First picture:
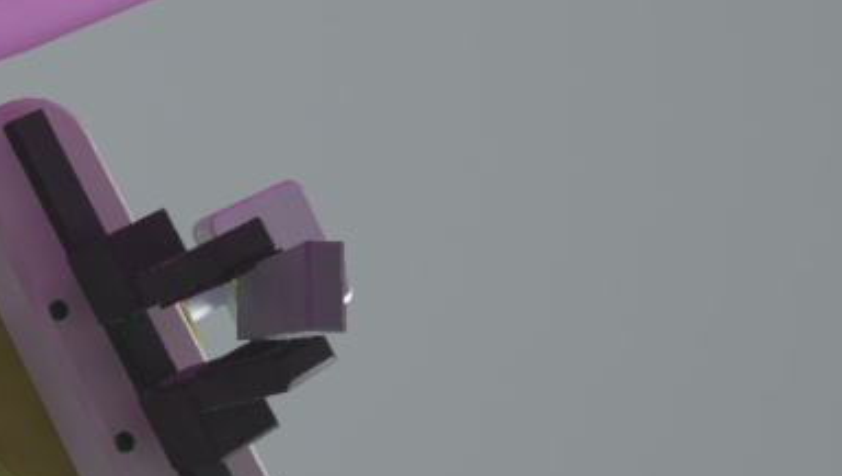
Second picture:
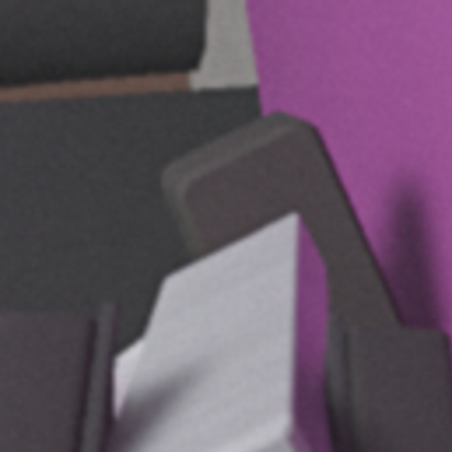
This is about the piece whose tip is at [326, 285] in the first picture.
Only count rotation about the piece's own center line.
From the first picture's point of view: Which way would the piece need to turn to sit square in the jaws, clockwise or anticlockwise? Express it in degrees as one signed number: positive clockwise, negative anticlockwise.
-29

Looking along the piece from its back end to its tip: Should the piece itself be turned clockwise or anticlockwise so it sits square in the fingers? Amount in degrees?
clockwise, 29°
